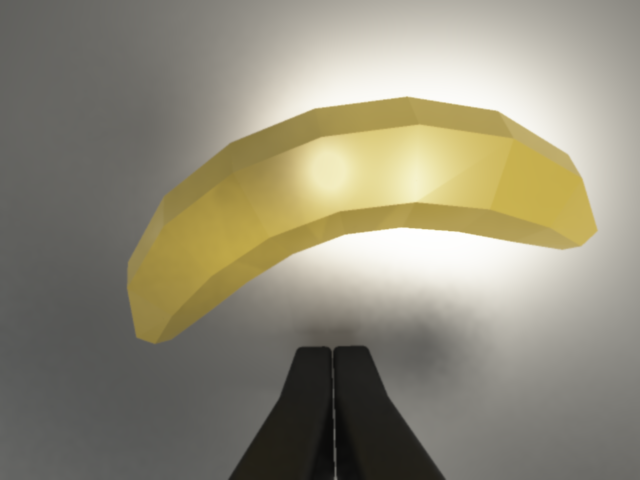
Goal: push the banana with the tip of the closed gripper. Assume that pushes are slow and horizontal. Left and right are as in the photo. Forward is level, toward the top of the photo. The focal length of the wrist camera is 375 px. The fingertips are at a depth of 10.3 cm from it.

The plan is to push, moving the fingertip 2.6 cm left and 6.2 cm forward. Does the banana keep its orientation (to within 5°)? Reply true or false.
false
